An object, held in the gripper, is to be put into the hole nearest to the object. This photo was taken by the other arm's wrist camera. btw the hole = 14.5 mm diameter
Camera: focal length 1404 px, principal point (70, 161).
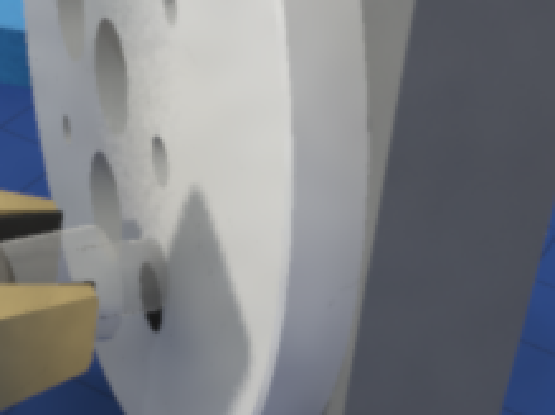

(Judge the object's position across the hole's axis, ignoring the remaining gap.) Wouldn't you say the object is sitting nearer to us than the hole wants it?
Yes
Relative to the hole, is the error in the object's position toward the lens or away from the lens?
Toward the lens
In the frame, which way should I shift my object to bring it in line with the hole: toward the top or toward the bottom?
bottom
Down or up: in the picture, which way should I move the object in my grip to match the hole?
down
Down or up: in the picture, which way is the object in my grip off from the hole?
up
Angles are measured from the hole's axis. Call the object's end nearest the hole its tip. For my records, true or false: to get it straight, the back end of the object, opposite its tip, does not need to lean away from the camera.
False
